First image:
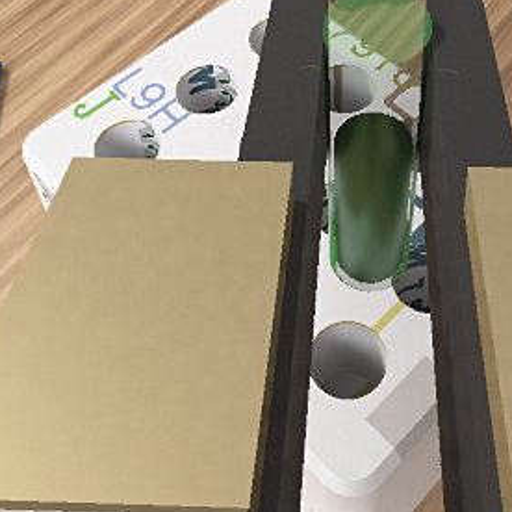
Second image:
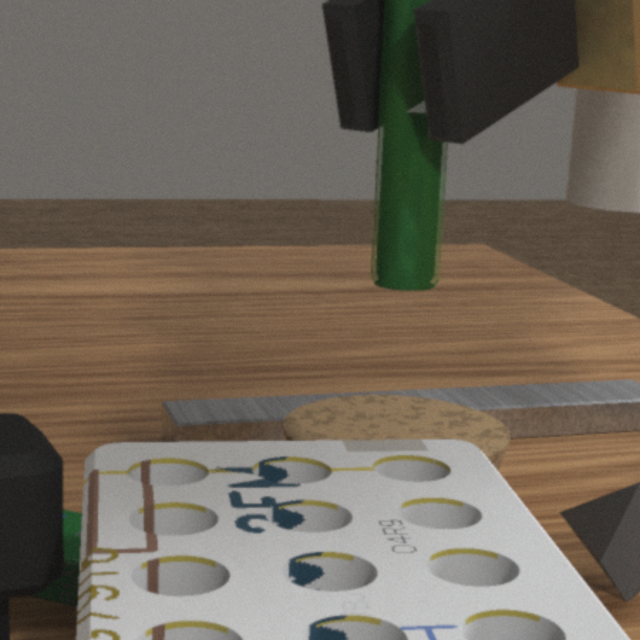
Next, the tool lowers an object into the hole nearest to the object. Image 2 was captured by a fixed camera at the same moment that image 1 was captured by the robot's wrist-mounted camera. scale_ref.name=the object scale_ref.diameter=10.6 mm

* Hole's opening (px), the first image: [347, 359]
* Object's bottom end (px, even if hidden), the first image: [368, 258]
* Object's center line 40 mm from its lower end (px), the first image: [376, 61]
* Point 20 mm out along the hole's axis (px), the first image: [348, 298]
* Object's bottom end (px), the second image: [404, 284]
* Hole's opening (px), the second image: [411, 468]
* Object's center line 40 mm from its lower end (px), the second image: [420, 17]
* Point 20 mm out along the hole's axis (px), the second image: [419, 346]
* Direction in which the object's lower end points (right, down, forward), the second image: [-0.05, 0.97, 0.25]
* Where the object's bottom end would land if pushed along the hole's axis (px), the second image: [393, 465]
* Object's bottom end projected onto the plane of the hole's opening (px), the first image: [365, 352]
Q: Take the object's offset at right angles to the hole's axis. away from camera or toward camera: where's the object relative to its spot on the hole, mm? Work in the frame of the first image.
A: away from camera, 1.1 mm
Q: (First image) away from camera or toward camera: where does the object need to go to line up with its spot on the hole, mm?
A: toward camera, 1.1 mm
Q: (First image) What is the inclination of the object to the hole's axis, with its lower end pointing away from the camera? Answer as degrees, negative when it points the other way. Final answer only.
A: 0
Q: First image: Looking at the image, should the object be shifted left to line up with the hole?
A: Yes
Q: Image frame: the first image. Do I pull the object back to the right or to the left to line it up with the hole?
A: left
